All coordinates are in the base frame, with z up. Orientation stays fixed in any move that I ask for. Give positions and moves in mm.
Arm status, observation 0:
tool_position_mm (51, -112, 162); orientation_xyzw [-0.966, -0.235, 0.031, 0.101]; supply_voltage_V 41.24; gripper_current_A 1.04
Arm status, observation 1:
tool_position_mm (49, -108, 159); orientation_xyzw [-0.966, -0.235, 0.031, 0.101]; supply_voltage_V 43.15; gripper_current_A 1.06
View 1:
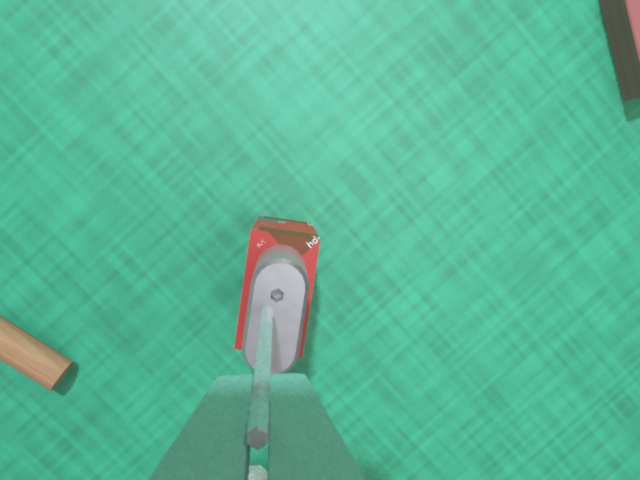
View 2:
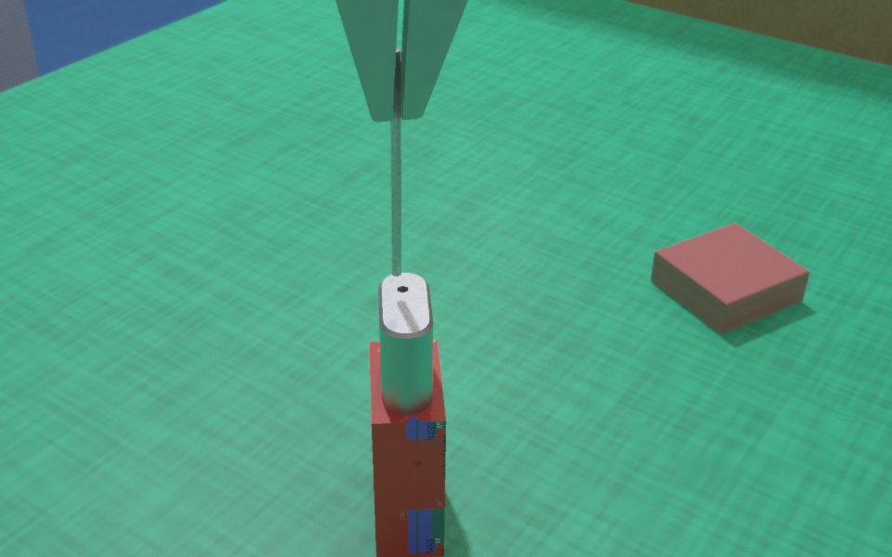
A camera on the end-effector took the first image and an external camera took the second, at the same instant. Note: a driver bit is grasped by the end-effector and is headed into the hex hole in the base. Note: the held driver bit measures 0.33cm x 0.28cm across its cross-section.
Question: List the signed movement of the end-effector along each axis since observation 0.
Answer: (-2, 4, -3)

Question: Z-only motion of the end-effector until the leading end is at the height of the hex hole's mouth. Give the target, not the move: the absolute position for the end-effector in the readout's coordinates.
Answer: (49, -108, 151)

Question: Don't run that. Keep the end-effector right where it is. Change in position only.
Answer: (0, 0, 0)
